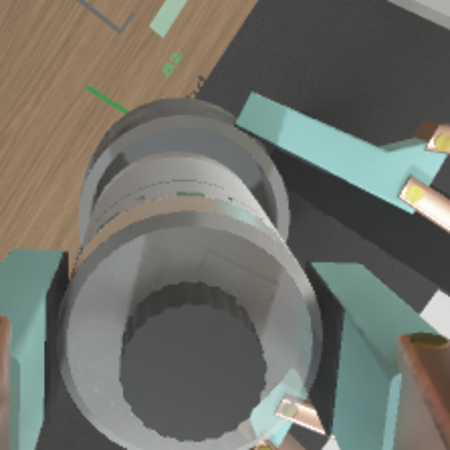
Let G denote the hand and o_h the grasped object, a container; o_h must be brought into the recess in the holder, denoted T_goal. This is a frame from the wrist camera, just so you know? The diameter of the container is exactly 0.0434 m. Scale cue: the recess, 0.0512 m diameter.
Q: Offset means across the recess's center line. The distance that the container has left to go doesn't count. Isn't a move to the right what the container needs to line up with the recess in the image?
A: Yes
